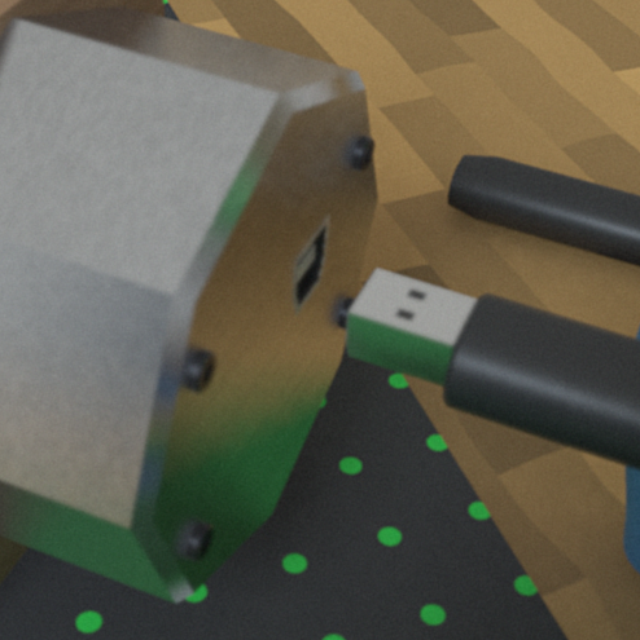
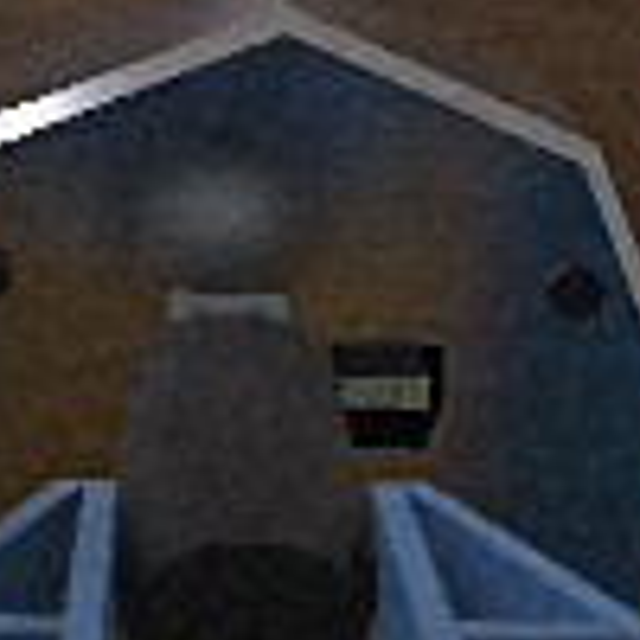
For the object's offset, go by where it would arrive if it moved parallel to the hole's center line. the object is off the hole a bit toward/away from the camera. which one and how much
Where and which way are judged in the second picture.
toward, 9 mm
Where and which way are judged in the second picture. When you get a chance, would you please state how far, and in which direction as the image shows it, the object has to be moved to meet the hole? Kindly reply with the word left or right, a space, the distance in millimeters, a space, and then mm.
right 10 mm
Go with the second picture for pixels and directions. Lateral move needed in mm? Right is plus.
10 mm
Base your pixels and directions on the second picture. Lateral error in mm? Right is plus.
-10 mm
